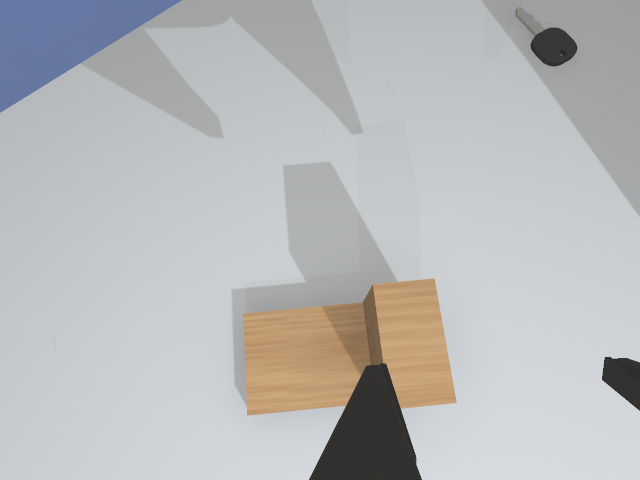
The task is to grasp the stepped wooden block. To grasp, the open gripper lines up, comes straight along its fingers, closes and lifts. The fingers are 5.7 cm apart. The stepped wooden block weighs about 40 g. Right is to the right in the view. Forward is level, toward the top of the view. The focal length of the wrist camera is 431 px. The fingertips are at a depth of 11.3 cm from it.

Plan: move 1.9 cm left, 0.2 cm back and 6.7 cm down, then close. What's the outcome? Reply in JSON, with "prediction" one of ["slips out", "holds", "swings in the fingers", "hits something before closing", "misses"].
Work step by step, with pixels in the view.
Open fingertips: [316, 380] and [455, 376]
Their height above the table: 1.5 cm
Way in: clear.
The fingers overlap it by 2.5 cm from their tips.
Width at the pads: 2.2 cm
Once gripped, the pads press on it head-on.
Weight: about 40 g
Center of mass: [369, 349]
The pads can hold that.
Answer: {"prediction": "holds"}

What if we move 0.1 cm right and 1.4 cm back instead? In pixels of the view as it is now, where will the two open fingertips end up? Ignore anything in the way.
[392, 431] and [616, 425]

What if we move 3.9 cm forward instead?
[379, 234] and [575, 228]

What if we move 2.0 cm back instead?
[389, 458] and [617, 452]

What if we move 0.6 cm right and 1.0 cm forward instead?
[408, 336] and [619, 330]
